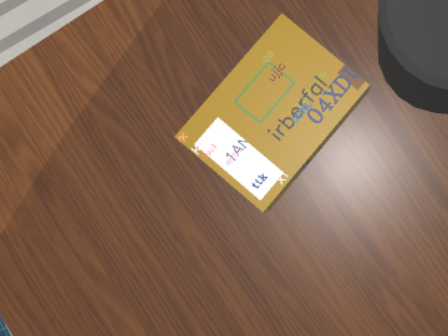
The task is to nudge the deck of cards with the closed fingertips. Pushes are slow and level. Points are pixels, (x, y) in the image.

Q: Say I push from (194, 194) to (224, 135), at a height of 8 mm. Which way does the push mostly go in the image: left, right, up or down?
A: up

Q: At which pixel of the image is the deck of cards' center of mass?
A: (275, 112)

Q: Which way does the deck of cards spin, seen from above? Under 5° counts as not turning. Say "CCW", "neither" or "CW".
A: CW
